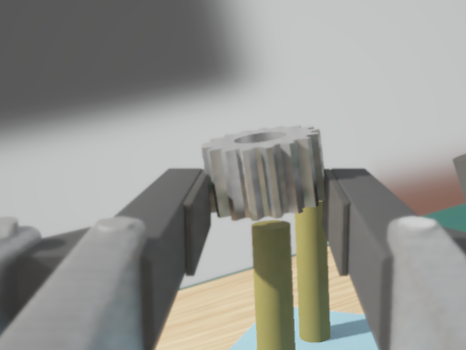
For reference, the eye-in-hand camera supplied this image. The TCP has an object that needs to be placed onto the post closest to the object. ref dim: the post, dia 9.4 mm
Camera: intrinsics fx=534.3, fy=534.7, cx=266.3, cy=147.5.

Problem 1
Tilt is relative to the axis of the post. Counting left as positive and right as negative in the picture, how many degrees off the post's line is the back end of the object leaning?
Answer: 5°
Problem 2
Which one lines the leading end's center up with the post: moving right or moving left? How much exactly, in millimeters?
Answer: 0.2 mm right
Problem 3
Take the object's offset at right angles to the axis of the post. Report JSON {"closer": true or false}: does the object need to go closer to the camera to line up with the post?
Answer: {"closer": false}
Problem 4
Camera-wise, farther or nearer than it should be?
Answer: Nearer
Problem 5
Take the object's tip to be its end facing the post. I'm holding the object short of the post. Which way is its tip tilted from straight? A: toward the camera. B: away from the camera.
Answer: B
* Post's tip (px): (270, 224)
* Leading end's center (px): (269, 200)
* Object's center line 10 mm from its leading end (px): (262, 157)
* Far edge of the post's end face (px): (270, 220)
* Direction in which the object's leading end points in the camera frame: [0.13, 0.97, 0.19]
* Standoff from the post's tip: 7.3 mm
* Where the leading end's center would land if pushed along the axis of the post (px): (270, 233)
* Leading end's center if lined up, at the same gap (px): (269, 194)
